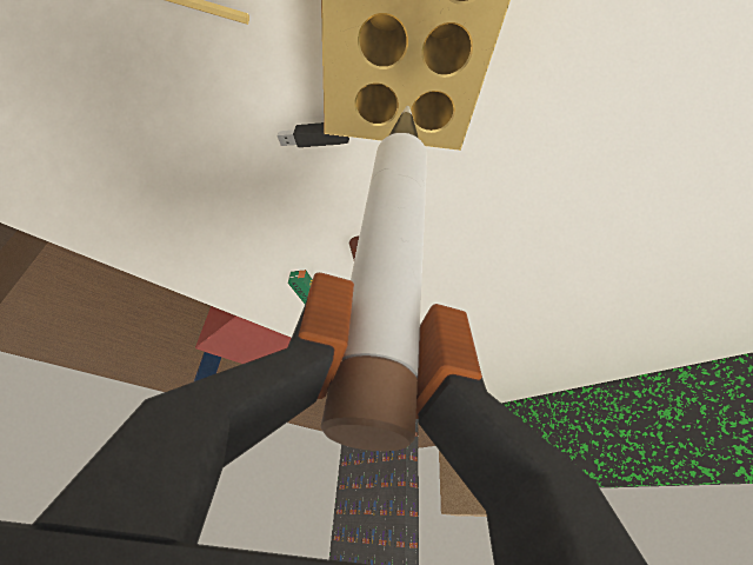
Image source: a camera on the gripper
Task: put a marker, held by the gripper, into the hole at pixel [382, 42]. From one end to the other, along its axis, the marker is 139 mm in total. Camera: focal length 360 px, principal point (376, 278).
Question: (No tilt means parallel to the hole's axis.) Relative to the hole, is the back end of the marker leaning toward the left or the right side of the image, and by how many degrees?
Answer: Toward the left side, 3 degrees
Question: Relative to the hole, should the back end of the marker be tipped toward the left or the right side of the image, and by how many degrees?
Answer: Toward the right side, 3 degrees
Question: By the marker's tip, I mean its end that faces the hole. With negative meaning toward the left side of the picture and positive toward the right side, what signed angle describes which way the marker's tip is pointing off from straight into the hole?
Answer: +3°
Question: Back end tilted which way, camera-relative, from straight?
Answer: Toward the camera.
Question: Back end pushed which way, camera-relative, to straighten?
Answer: Away from the camera.
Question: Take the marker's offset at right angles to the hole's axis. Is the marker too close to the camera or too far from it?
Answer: Too far
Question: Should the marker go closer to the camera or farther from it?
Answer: Closer
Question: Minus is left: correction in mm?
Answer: -12 mm
